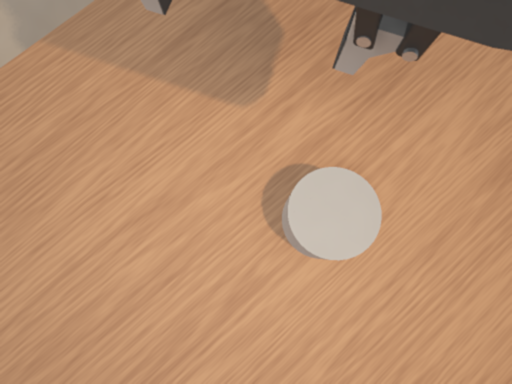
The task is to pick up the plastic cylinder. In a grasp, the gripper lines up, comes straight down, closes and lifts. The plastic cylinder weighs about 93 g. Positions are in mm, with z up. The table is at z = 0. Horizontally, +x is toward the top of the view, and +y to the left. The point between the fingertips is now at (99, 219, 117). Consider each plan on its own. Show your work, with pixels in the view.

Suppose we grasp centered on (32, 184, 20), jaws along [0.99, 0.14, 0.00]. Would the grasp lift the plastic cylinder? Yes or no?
Open fingertips: (298, 167) and (315, 272)
Their height above the table: 20 mm
Way in: clear.
The fingers overlap it by 23 mm from their tips.
Width at the pads: 53 mm
Once gripped, the pads press on it about 10° from head-on.
Weight: about 93 g
Center of mass: (326, 216), 13 mm horizontally from the middle of where it's gripped
The pads can hold that.
Answer: Yes

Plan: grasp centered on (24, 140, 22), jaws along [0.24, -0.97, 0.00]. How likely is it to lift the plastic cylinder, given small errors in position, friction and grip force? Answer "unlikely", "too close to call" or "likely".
Open fingertips: (323, 243) and (426, 217)
Their height above the table: 22 mm
Way in: a finger hits the plastic cylinder at (334, 256).
Answer: unlikely

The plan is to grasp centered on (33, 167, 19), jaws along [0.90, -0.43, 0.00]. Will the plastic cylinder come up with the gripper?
Open fingertips: (311, 265) and (352, 170)
Their height above the table: 19 mm
Way in: clear.
The fingers overlap it by 24 mm from their tips.
Width at the pads: 54 mm
Once gripped, the pads press on it head-on.
Weight: about 93 g
Center of mass: (326, 216), 4 mm horizontally from the middle of where it's gripped
The pads can hold that.
Answer: Yes.

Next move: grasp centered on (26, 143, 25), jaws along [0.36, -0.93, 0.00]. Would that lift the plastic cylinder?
Open fingertips: (322, 247) and (421, 208)
Their height above the table: 25 mm
Way in: a finger hits the plastic cylinder at (322, 233).
Answer: No.

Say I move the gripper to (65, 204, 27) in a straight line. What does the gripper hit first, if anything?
Path of the gripper's tip: (254, 24) to (276, 166)
Height above the table: 117 mm to 27 mm
After 81 mm, a finger hits the plastic cylinder at (329, 167).
Answer: The plastic cylinder

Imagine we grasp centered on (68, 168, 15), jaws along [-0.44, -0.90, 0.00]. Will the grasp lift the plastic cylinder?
Open fingertips: (282, 146) and (374, 189)
Their height above the table: 15 mm
Way in: clear.
The fingers overlap it by 28 mm from their tips.
They only catch its edge, so the first finger pushes it aside.
Answer: No.
